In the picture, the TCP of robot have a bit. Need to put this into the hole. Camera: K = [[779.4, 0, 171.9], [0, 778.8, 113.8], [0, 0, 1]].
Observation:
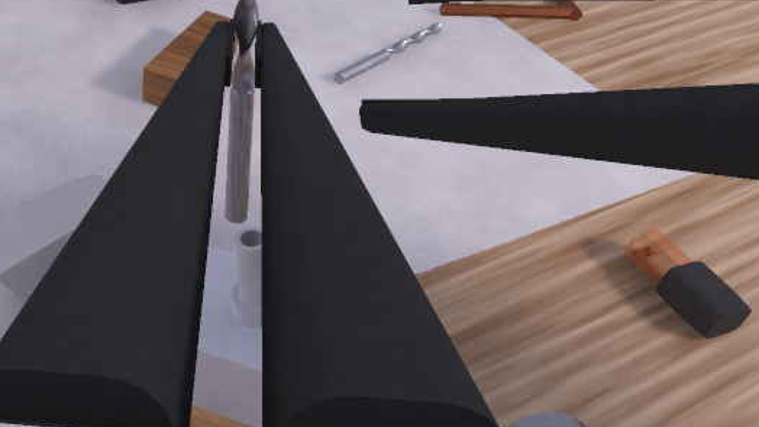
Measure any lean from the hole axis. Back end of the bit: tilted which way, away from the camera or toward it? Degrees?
Away from the camera, 11°
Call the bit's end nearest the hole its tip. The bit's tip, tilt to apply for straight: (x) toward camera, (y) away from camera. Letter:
y
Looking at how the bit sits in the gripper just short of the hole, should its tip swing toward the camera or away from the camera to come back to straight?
Its tip should swing 11° away from the camera.
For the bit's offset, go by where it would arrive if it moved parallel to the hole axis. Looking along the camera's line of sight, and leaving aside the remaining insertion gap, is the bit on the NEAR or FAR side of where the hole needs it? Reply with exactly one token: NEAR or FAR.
NEAR
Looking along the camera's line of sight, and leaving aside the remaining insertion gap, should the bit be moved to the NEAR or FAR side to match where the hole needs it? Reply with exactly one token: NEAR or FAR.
FAR
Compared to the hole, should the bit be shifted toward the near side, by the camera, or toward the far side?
Toward the far side, 2.8 mm.
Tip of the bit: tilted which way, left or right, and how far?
7° to the left
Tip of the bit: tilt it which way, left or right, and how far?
7° to the right
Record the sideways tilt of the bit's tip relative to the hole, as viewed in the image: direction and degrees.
Left, 7°
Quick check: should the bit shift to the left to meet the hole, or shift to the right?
It should shift to the right.
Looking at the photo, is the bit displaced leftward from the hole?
Yes
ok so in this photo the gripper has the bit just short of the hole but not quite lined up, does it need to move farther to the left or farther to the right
farther to the right
